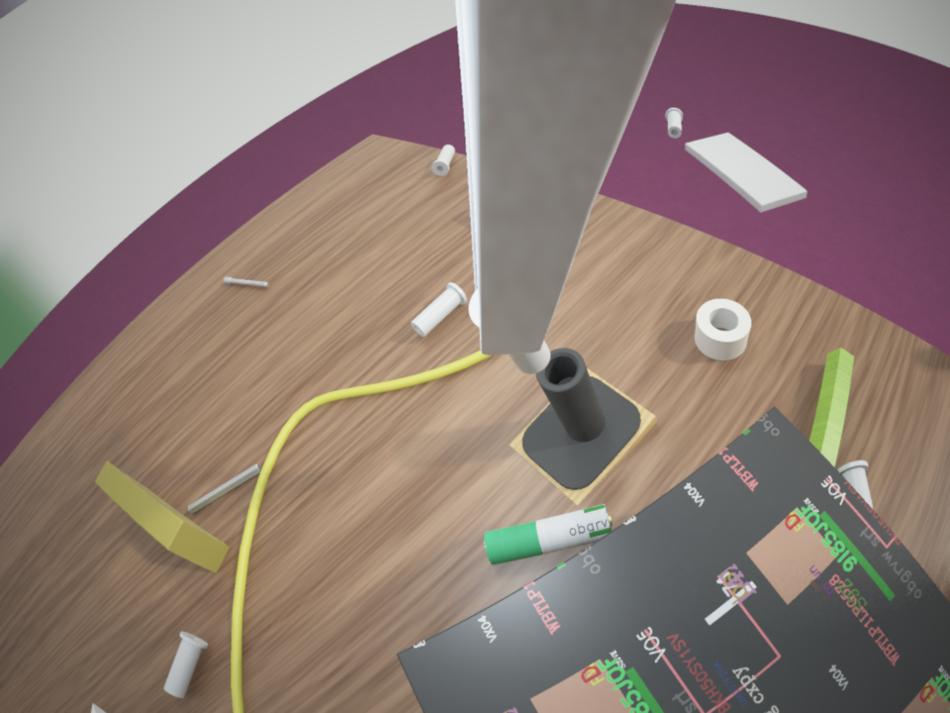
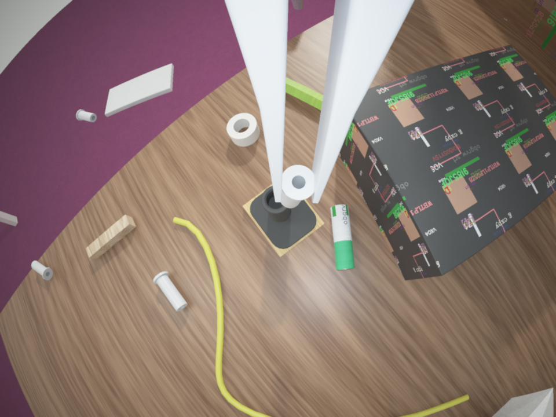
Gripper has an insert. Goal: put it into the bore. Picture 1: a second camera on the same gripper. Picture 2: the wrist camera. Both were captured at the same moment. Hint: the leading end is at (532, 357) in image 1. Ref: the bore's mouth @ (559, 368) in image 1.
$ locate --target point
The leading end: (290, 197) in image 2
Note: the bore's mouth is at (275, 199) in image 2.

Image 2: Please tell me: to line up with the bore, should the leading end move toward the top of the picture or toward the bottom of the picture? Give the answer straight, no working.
up
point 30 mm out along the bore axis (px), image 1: (537, 321)
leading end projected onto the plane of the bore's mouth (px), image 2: (290, 205)
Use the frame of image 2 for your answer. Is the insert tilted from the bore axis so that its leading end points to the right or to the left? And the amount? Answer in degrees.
7° left
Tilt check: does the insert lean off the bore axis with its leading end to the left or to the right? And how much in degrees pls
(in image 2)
7° left
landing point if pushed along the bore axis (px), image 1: (552, 394)
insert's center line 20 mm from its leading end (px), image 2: (294, 189)
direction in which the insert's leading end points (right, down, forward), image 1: [0.37, 0.40, 0.84]
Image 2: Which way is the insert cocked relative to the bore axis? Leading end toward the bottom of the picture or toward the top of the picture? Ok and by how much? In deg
0°
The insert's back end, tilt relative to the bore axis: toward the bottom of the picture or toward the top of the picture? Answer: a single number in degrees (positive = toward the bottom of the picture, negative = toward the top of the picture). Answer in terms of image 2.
0
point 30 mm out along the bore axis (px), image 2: (271, 188)
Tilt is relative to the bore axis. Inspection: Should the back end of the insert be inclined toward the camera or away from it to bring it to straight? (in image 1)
The back end should be inclined 7° away from the camera.
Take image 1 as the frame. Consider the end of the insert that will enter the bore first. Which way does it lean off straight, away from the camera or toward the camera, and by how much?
Away from the camera, 7°
